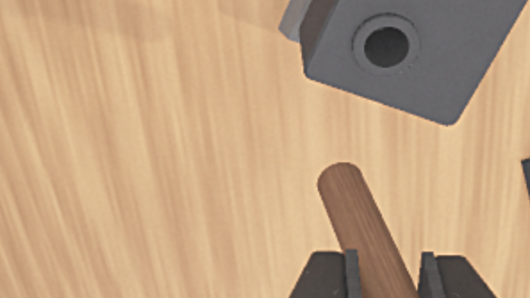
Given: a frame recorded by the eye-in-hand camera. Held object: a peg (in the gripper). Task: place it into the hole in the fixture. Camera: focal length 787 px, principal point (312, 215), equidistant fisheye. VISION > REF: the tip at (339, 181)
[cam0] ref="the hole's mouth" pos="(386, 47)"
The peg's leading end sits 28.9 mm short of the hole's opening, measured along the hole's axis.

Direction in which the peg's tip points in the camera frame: [-0.22, -0.61, 0.76]
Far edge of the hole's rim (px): (391, 66)
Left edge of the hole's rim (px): (364, 52)
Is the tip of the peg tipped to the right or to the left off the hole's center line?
Left
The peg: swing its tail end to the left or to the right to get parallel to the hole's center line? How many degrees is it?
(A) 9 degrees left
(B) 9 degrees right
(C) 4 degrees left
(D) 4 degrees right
A
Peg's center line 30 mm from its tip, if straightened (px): (354, 273)
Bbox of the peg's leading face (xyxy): [316, 162, 362, 200]
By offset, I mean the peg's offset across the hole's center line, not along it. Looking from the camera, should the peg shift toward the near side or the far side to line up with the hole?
Near side
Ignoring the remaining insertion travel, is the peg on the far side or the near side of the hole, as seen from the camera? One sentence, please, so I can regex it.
It is on the far side.
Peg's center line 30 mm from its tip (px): (378, 270)
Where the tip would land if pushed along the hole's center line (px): (328, 114)
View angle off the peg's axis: 39 degrees
